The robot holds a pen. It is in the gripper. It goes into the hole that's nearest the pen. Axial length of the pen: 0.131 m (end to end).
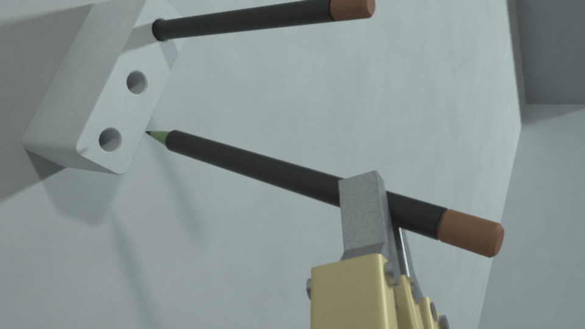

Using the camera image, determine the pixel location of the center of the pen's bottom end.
[146, 131]

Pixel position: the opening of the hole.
[110, 140]

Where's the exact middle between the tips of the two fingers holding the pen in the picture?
[370, 193]

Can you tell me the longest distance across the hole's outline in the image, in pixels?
23 px

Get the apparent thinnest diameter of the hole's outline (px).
21 px

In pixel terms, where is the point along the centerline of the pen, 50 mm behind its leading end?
[238, 160]

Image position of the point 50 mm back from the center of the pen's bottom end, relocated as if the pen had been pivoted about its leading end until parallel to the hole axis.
[245, 138]

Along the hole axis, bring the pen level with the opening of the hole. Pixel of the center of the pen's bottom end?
[123, 130]

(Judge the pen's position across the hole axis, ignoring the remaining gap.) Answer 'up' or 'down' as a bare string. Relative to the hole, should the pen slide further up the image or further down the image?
down

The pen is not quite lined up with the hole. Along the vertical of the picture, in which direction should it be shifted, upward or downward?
Downward

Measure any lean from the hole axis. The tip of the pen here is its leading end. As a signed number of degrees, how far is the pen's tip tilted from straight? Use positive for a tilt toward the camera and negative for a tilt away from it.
-2.3°

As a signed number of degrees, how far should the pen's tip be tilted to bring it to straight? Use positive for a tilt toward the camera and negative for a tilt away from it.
+2.3°

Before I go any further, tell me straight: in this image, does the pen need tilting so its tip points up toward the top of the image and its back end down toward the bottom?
No

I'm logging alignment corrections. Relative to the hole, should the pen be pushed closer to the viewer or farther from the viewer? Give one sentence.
It should be pushed closer to the viewer.

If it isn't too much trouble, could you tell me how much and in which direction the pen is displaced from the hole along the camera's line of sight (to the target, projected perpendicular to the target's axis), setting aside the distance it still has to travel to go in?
6 mm away from the camera

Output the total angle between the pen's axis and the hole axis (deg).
8.8°
